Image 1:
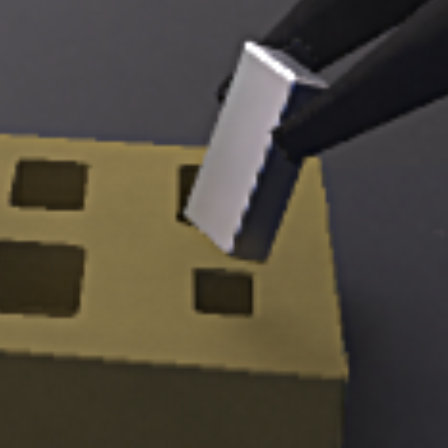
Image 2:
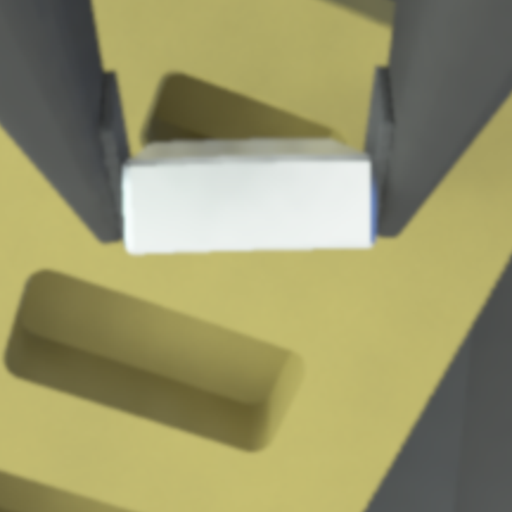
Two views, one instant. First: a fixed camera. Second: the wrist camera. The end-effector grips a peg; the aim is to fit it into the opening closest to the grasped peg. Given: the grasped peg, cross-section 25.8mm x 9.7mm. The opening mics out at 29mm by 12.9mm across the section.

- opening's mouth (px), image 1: (224, 291)
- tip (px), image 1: (223, 240)
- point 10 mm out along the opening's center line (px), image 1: (228, 248)
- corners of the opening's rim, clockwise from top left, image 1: (195, 267), (253, 272), (255, 316), (194, 311)
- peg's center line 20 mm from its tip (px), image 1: (254, 156)
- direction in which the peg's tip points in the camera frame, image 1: [-0.29, 0.92, 0.25]
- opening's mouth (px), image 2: (245, 140)
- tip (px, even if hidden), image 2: (242, 174)
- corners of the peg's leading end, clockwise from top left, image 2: (154, 147), (328, 143), (329, 201), (156, 206)
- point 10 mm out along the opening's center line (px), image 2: (245, 162)
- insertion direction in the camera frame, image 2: [-0.01, -0.63, 0.77]
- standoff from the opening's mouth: 11.7 mm
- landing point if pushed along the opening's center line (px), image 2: (242, 147)
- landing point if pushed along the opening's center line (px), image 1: (219, 291)
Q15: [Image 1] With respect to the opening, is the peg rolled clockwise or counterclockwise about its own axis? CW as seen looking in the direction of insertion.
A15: counterclockwise
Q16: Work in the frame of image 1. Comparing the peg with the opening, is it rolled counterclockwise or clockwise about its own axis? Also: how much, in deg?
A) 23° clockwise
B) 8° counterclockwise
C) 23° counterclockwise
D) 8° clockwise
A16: C
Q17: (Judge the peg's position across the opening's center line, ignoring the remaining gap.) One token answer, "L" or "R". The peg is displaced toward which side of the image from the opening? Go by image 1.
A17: L
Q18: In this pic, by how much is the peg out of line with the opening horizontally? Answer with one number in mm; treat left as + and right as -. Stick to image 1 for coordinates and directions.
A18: +1.2 mm
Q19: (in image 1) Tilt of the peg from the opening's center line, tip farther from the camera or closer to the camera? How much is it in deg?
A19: 5° closer
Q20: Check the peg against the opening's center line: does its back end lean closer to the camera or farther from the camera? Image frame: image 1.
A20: farther
